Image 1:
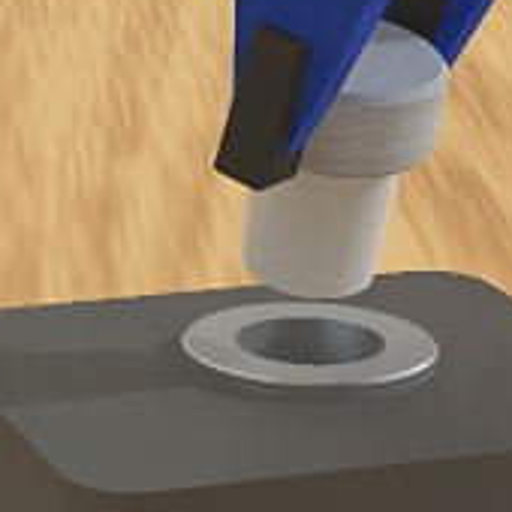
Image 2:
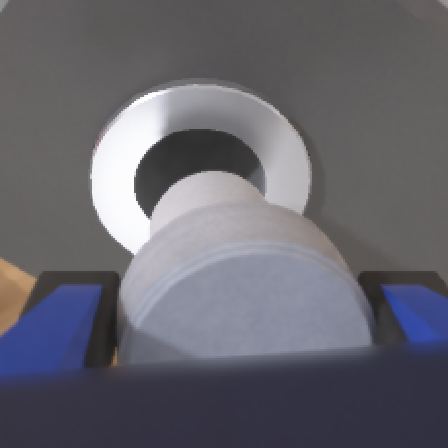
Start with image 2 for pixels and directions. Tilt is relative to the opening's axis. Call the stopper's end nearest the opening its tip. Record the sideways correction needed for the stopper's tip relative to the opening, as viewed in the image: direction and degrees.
Right, 7°
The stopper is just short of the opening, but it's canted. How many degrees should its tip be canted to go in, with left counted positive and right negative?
-7°
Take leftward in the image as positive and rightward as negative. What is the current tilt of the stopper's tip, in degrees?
7°
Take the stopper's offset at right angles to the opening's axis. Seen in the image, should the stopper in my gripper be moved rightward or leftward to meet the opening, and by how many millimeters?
Leftward, 1.4 mm
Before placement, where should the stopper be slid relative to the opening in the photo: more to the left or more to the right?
It should be slid more to the left.
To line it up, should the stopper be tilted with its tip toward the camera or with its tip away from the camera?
Tilt it 10° with its tip toward the camera.
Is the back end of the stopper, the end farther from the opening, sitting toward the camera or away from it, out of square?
Toward the camera
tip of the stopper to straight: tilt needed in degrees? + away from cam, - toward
-10°
